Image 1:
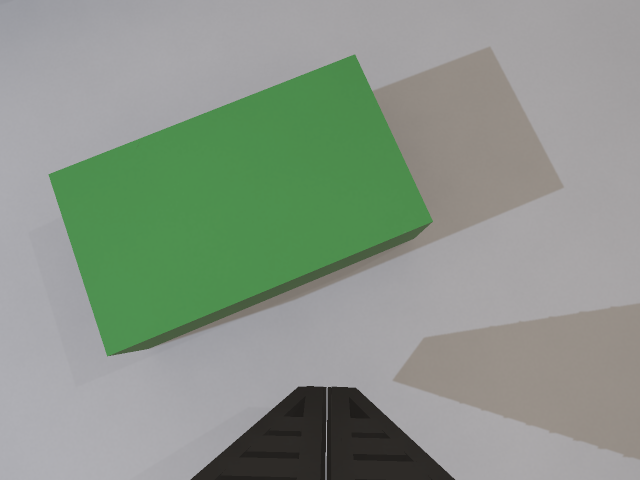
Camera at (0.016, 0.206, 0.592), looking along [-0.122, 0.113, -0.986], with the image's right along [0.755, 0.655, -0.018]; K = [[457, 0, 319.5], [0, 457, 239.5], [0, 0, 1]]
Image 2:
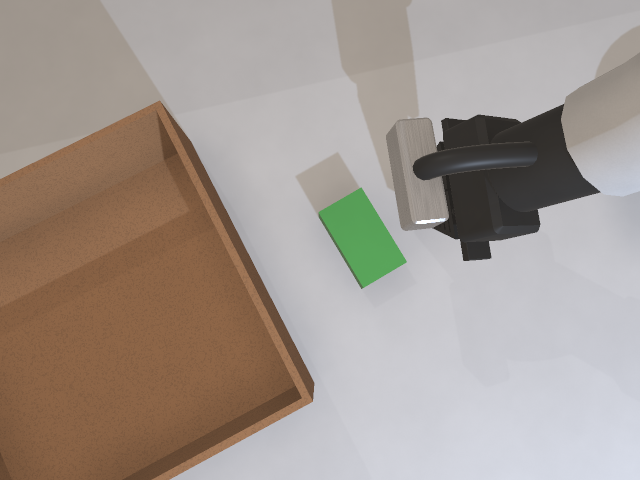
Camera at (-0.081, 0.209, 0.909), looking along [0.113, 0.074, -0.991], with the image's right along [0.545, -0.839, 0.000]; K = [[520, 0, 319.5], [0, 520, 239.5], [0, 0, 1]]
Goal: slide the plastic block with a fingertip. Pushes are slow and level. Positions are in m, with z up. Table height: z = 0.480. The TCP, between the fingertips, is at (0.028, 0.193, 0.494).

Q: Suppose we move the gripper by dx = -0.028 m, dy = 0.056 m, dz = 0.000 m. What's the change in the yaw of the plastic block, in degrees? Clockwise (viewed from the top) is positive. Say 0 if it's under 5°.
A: -34
